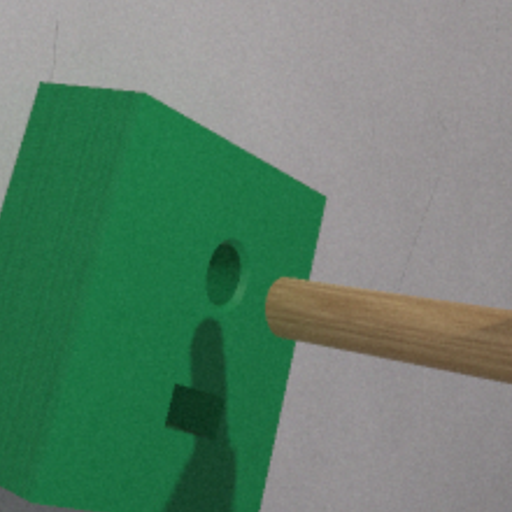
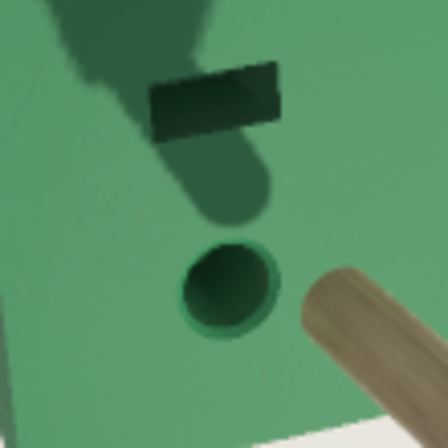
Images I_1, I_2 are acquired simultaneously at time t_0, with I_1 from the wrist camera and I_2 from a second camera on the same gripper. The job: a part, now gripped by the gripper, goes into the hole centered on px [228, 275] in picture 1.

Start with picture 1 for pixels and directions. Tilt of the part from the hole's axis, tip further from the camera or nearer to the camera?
Further

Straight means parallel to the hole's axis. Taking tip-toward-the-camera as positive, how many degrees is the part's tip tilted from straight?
-6 degrees

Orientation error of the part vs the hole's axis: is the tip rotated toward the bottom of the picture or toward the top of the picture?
Down

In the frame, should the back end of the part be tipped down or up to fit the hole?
down

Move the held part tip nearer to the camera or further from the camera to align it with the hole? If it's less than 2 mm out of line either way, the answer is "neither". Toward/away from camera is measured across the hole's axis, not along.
Further

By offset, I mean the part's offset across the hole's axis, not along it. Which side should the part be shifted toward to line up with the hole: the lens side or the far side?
the far side

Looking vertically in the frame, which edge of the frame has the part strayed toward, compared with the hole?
The bottom edge

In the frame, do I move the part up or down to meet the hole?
up
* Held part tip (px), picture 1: (284, 307)
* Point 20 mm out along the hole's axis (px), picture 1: (351, 306)
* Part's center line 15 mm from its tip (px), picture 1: (384, 324)
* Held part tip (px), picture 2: (337, 306)
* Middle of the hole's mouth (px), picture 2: (229, 289)
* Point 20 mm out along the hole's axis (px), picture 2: (296, 374)
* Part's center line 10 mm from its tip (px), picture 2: (390, 353)
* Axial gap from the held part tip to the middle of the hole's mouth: 14.0 mm
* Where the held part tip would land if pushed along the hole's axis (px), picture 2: (288, 251)
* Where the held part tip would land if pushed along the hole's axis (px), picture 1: (199, 284)

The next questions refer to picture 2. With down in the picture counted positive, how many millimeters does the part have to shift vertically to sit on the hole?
3.8 mm

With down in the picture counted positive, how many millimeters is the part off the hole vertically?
-3.8 mm
